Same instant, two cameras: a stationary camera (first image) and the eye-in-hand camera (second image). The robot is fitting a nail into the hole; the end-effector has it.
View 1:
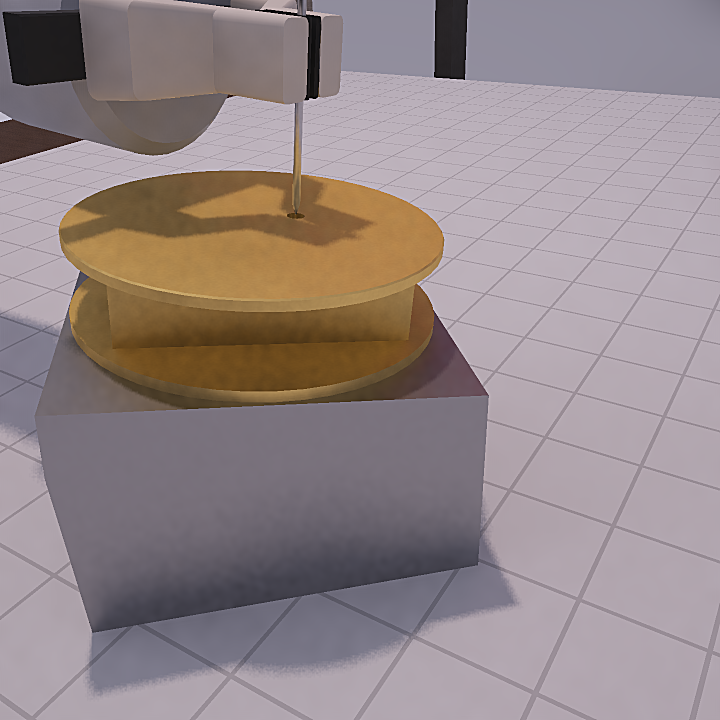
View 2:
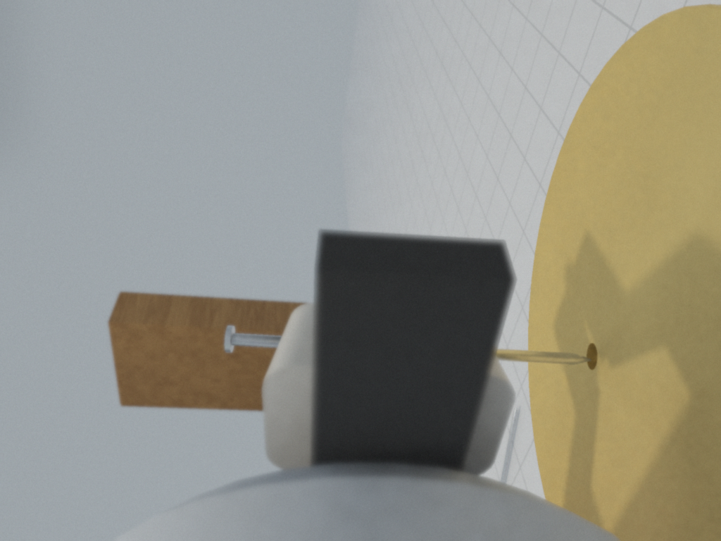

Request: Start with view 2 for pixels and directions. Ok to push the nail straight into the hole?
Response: Yes. It's lined up and straight, so guide it straight in.
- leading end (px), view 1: x=295, y=214
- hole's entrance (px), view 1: x=295, y=215
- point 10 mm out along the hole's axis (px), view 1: x=296, y=180
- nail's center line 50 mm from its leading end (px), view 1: x=301, y=18
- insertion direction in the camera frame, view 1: [-0.07, 0.87, 0.48]
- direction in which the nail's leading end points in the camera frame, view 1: [-0.07, 0.87, 0.49]
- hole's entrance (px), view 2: x=591, y=356
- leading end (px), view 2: x=590, y=359
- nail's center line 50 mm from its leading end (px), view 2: x=318, y=344
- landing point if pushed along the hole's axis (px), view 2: x=591, y=359
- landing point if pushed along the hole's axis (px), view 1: x=295, y=215
